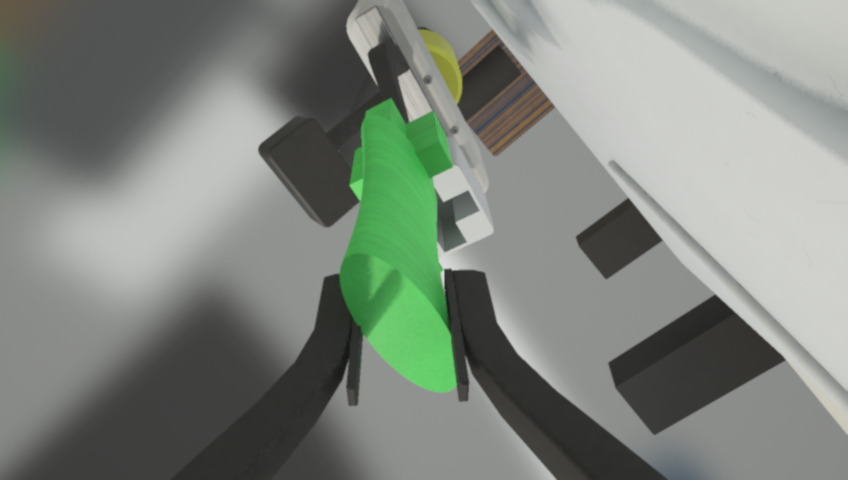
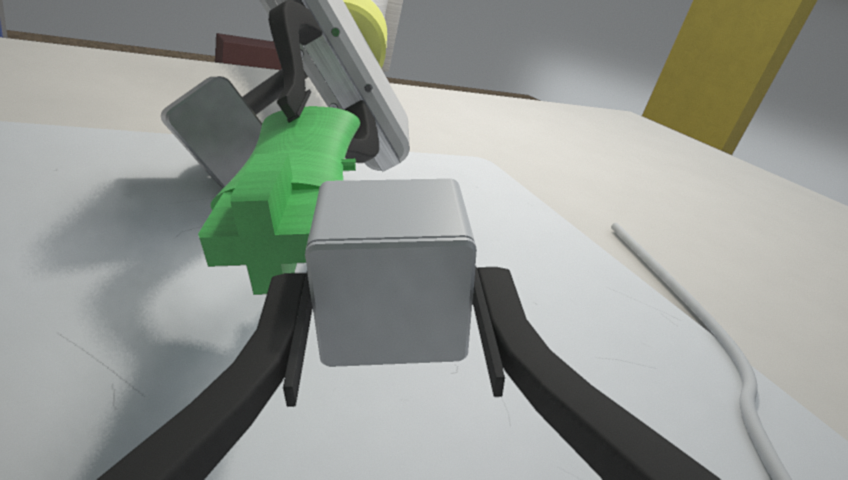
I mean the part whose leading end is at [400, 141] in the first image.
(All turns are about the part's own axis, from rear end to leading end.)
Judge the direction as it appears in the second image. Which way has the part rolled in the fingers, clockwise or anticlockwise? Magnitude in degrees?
26.8° clockwise
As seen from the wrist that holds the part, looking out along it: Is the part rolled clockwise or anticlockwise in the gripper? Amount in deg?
26.8° anticlockwise
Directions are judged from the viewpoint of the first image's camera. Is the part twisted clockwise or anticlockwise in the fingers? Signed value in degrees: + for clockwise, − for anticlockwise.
-26.8
